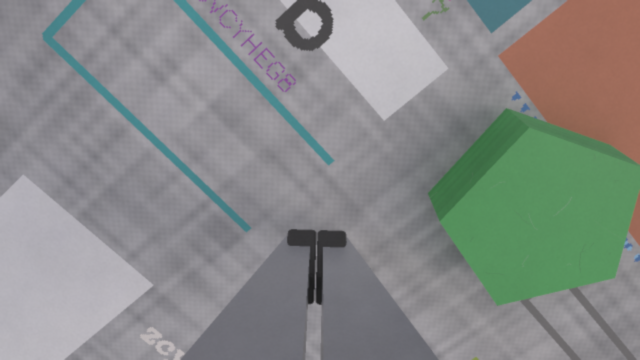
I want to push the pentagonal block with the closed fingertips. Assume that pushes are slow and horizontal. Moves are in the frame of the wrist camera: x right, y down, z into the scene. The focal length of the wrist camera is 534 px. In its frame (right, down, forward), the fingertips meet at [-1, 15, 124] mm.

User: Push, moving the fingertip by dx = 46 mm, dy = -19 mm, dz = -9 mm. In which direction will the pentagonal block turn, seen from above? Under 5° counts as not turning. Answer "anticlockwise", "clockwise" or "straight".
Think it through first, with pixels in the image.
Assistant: The push goes from [316, 243] to [531, 160].
In the image, it goes mostly right.
The center of mass is at [532, 208].
The push's line passes above the center of mass.
Pushing right, above the center of mass, turns it clockwise.
Answer: clockwise
